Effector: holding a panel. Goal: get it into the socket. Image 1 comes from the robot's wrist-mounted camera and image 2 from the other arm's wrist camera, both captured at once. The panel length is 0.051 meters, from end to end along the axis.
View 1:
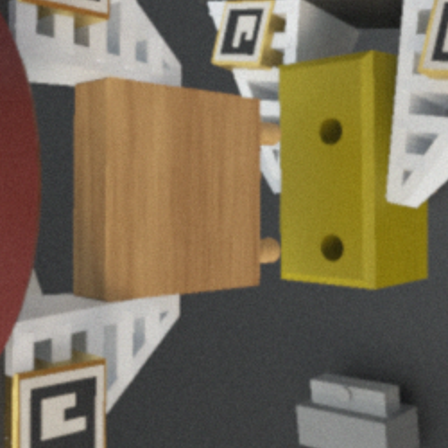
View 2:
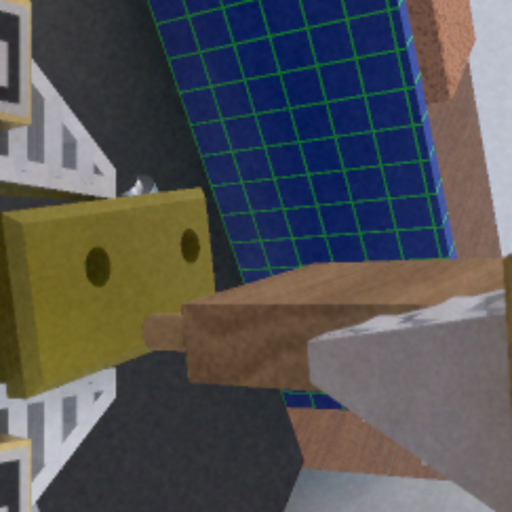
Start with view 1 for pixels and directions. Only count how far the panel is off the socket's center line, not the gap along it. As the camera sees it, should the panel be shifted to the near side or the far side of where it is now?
the near side

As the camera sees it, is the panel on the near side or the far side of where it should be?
the far side

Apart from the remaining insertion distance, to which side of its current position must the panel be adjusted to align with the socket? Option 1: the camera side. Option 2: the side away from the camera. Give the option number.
1

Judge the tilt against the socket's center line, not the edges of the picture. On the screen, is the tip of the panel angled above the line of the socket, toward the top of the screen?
No
